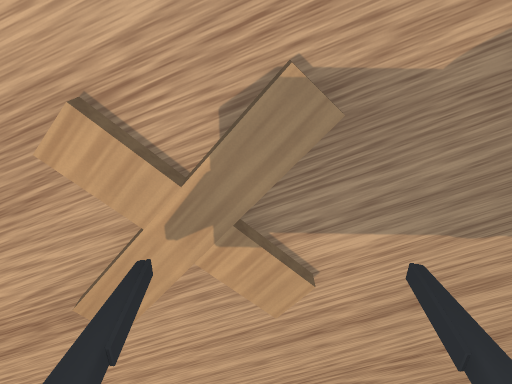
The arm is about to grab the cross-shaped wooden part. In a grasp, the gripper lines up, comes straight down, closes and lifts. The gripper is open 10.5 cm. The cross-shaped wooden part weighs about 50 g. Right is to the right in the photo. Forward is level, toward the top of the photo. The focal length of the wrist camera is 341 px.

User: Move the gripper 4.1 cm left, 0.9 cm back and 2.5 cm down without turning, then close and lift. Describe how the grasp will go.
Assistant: It's held firmly, and lifts cleanly.

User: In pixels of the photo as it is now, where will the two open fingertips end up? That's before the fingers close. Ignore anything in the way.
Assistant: (85, 248) and (299, 251)
